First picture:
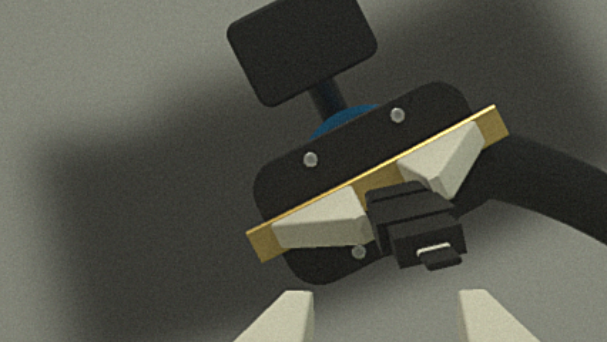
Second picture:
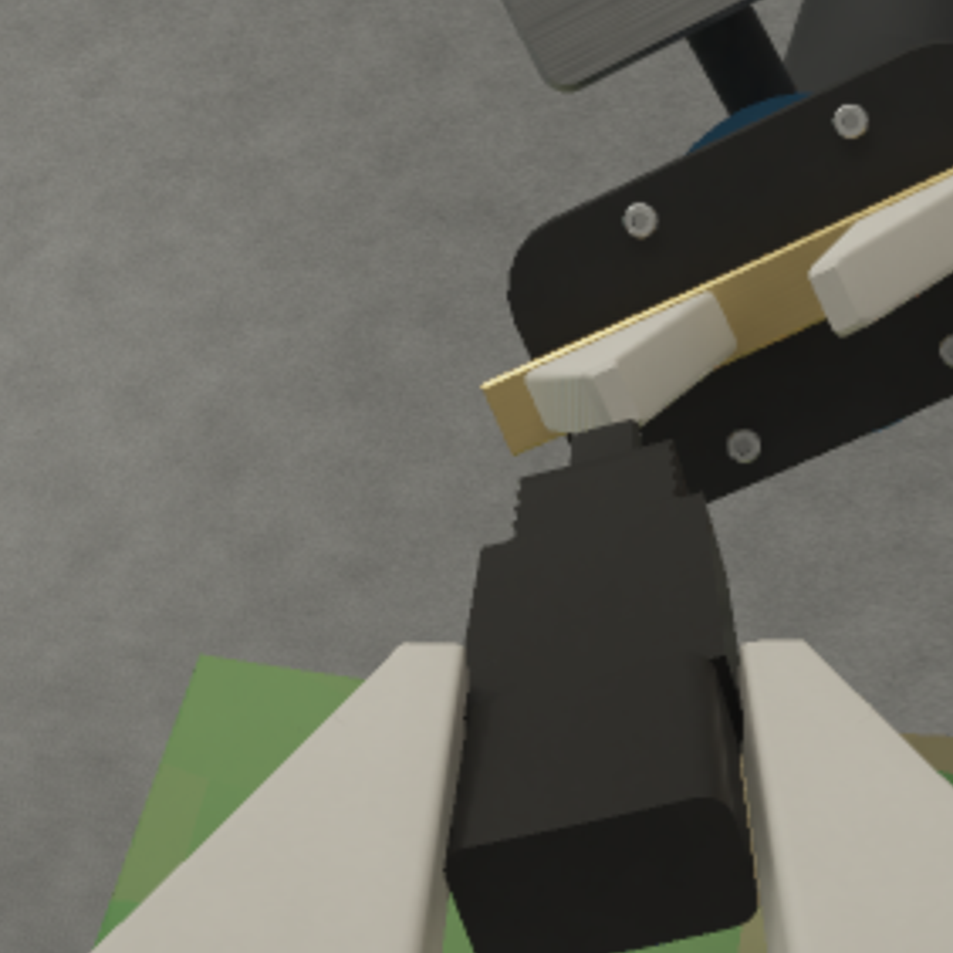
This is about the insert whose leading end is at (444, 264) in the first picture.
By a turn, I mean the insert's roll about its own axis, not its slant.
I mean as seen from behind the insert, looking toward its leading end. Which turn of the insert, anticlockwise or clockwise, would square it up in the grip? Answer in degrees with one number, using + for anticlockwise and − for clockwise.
-15
